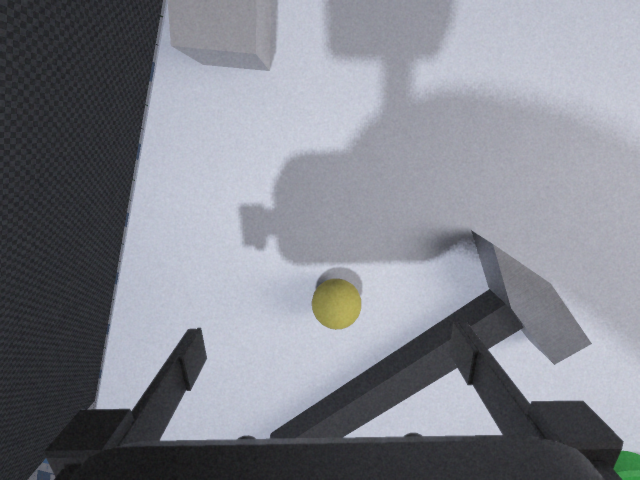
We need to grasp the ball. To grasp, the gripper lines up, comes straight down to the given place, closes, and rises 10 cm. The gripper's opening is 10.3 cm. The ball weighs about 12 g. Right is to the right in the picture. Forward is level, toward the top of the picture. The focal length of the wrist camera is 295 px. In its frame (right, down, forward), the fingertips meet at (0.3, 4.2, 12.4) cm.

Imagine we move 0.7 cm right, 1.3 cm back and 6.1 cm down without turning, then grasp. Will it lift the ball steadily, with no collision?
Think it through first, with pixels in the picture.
Open fingertips: (253, 295) and (418, 291)
Their height above the table: 2.8 cm
Way in: clear.
The fingers overlap it by 0.4 cm from their tips.
They meet a corner or a slope.
That's too steep for friction to hold.
Answer: No.
